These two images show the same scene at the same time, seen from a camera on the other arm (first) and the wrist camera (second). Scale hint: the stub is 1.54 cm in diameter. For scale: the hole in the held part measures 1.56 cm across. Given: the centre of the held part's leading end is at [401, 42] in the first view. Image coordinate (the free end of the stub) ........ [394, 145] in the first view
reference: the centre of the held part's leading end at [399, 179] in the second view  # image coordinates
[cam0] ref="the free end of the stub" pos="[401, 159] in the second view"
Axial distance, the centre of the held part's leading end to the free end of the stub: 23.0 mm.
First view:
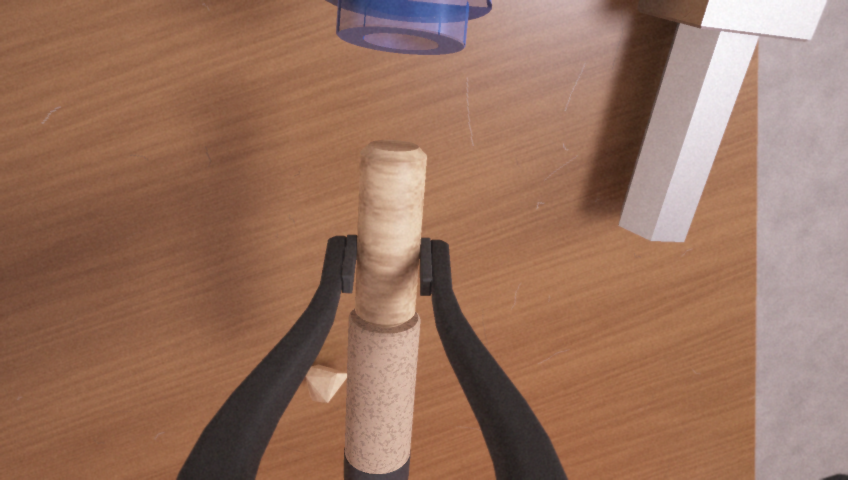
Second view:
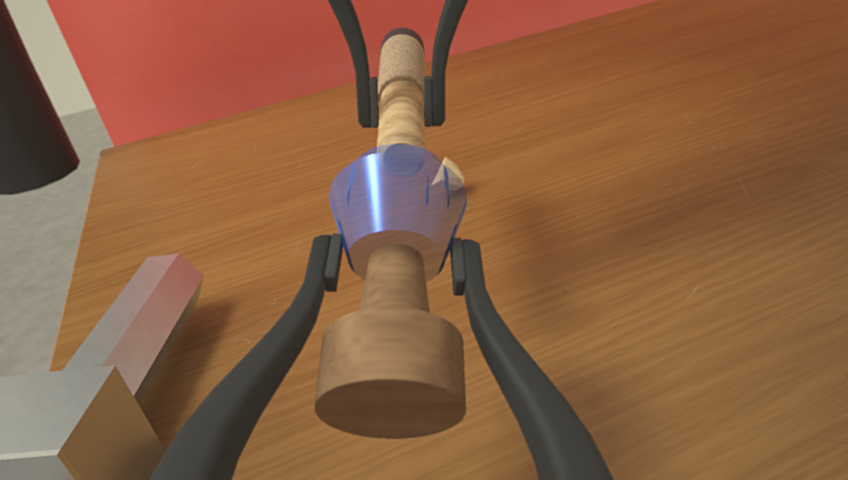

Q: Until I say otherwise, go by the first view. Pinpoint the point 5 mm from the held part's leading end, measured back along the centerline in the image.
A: [403, 16]
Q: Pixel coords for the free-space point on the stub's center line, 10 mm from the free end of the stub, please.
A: [396, 101]
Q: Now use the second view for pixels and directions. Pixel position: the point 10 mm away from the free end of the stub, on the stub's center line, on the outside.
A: [401, 176]
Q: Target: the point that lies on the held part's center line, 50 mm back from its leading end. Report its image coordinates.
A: [393, 346]
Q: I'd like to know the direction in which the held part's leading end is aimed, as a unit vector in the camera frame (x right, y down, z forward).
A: [0.00, -0.78, 0.62]
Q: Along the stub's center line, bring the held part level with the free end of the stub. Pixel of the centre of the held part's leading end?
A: [399, 139]
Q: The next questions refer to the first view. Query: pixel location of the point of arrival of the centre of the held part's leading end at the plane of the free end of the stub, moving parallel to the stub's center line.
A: [394, 152]
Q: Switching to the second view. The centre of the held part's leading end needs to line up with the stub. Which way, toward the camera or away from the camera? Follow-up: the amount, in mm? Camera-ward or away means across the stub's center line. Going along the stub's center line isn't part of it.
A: Away, 6.9 mm
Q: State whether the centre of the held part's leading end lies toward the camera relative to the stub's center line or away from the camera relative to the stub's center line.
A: Toward
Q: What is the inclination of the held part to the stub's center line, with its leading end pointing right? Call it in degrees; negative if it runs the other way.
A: +1
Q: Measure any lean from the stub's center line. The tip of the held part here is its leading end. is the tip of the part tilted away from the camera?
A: no
